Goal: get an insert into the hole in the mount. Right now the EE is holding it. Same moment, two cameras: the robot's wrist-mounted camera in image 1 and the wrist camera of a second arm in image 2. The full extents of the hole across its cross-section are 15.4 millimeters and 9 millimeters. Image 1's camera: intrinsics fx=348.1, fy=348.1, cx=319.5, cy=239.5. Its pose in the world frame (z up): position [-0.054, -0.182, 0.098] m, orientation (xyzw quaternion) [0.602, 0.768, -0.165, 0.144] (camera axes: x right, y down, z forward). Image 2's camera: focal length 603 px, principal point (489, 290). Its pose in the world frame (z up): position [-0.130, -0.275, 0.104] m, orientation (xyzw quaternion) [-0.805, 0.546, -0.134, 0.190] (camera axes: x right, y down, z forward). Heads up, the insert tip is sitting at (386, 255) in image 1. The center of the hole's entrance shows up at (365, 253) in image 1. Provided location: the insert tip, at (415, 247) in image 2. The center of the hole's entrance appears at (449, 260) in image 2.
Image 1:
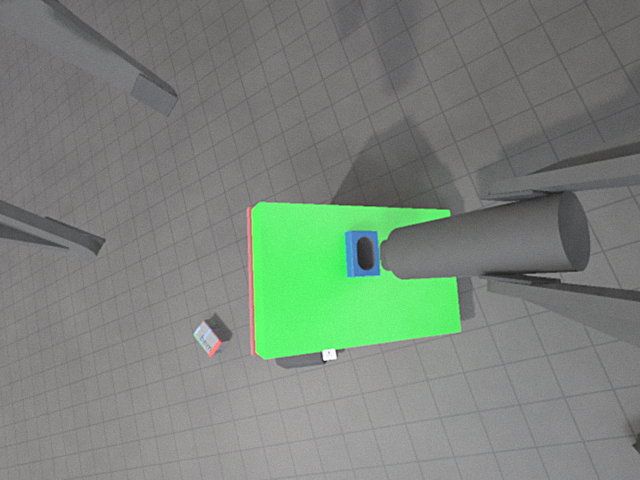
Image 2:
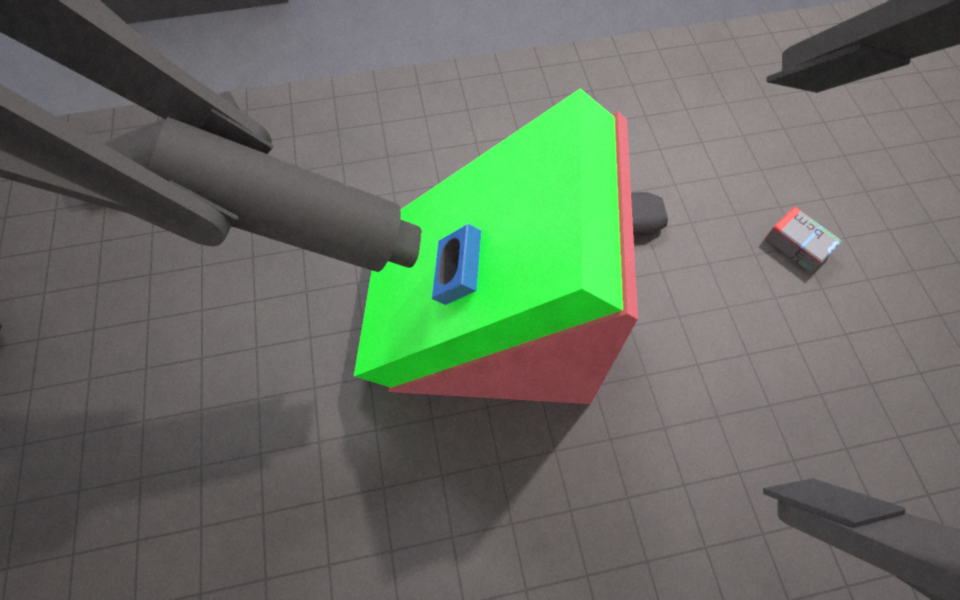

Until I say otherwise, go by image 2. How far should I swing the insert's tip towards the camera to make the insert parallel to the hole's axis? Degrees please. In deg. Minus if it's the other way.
-8.0
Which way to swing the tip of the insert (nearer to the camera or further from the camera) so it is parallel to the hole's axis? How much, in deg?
further, 8.0°
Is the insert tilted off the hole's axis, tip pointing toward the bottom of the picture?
no
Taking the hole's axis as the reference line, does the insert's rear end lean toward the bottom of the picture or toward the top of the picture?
down
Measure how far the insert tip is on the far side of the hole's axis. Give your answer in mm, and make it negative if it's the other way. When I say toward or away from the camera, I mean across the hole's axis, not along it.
4.5
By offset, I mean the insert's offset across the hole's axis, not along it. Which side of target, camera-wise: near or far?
Far.
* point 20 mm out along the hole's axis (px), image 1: (390, 249)
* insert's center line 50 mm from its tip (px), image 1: (495, 240)
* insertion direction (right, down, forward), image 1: [-0.39, 0.12, 0.91]
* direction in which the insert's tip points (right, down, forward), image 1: [-0.55, 0.13, 0.83]
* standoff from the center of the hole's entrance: 10.1 mm
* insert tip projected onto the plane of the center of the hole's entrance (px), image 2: (441, 259)
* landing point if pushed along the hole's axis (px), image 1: (373, 257)
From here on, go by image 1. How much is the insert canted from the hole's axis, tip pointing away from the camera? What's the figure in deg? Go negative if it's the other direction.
-10.1
